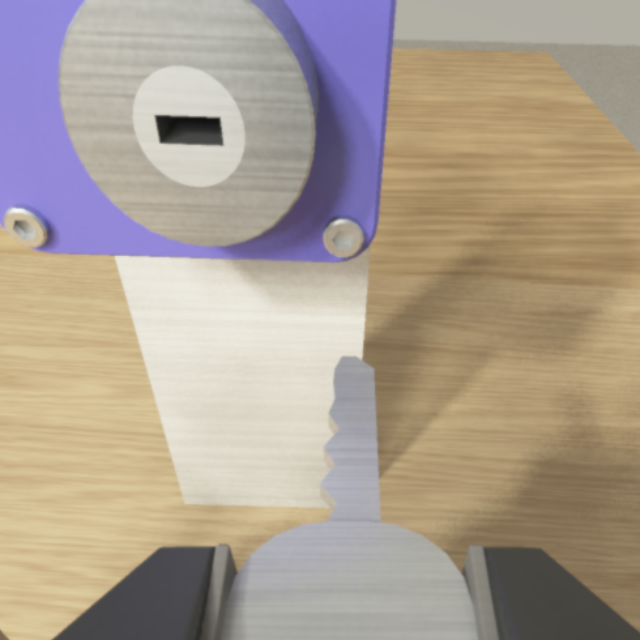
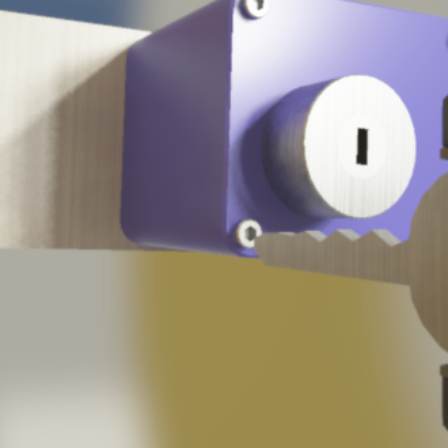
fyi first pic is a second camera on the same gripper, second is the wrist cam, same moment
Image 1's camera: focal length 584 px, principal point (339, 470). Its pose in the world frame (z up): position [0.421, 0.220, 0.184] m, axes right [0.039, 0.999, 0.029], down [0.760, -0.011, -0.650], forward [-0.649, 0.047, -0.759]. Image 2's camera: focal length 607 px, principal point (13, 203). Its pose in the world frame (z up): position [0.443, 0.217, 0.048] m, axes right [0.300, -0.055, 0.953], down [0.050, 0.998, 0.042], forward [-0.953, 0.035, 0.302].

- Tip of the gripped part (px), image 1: (349, 363)
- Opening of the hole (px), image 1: (189, 130)
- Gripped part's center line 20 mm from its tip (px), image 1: (349, 460)
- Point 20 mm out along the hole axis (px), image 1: (154, 206)
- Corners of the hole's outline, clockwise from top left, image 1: (154, 114), (220, 116), (223, 145), (159, 143)
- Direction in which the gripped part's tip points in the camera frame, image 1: [0.01, -0.76, 0.65]
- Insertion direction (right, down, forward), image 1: [0.01, -0.76, 0.65]
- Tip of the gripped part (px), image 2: (260, 243)
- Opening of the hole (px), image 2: (362, 146)
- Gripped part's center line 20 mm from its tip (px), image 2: (349, 251)
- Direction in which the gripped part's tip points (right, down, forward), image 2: [-0.30, 0.00, 0.95]
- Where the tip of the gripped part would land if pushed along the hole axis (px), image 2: (238, 241)
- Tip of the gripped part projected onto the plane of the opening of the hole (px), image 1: (349, 338)
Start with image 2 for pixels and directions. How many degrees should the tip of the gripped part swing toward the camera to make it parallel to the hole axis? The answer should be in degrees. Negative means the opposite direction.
0
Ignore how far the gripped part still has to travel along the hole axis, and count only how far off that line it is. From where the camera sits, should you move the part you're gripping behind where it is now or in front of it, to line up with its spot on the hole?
Behind
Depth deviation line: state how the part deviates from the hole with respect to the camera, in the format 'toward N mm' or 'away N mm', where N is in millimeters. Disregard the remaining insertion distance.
toward 31.4 mm
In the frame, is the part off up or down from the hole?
down
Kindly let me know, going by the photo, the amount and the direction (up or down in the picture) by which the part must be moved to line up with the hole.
Up, 18.7 mm
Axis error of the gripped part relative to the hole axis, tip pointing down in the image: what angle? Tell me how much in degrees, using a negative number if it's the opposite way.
0
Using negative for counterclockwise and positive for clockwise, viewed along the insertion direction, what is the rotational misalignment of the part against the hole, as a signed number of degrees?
-2°
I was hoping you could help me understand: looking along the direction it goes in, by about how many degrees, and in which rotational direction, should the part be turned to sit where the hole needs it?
2° clockwise
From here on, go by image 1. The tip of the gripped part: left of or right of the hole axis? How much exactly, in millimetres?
25.9 mm right
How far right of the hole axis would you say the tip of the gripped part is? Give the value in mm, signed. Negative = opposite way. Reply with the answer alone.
25.9
